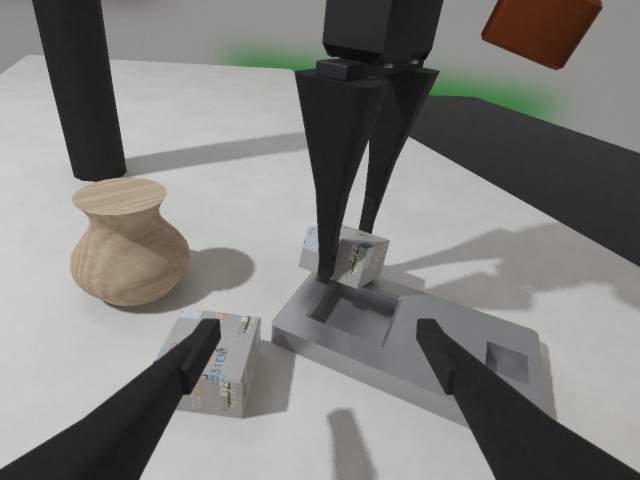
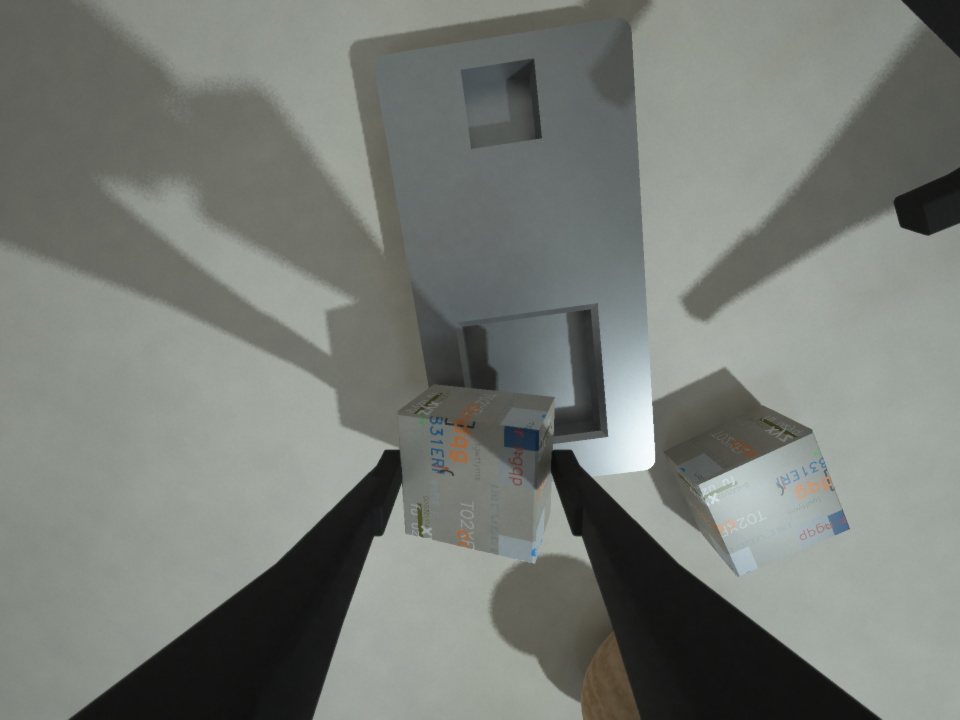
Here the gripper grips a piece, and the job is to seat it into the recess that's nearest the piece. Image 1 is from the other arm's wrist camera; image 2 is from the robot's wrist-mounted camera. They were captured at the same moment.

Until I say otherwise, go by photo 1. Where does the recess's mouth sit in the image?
[356, 306]
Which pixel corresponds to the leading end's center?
[340, 271]
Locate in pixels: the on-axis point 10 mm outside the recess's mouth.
[359, 293]
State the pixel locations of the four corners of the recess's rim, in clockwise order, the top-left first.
[337, 275], [399, 297], [381, 343], [309, 315]
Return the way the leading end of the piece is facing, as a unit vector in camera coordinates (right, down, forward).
[-0.22, 0.95, 0.23]
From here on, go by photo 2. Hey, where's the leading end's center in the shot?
[492, 446]
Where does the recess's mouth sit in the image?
[534, 381]
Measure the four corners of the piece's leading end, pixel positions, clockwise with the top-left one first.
[436, 385], [553, 398], [548, 508], [440, 488]
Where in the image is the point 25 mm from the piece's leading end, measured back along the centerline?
[467, 485]
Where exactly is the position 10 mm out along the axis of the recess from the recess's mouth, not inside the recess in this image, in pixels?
[537, 389]
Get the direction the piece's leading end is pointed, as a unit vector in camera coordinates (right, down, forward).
[0.32, -0.26, 0.91]
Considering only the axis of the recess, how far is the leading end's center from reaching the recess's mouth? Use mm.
8 mm
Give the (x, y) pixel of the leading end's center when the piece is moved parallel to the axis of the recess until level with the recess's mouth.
[491, 437]
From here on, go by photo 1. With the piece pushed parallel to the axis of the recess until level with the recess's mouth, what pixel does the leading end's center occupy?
[339, 281]
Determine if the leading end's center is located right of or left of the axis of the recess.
left
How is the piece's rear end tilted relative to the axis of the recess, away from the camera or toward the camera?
away
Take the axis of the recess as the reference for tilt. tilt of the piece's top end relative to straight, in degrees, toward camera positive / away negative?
-19°
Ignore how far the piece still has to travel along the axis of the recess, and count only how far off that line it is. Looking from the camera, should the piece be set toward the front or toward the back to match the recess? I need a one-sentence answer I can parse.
It should be set toward the front.
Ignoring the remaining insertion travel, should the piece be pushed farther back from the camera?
No.
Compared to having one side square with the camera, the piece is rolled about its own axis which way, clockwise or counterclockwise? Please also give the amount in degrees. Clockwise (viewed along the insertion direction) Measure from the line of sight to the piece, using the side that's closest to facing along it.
clockwise, 21 deg
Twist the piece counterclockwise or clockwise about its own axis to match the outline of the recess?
counterclockwise
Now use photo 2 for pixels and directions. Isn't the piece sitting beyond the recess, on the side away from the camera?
Yes
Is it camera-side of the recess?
No.
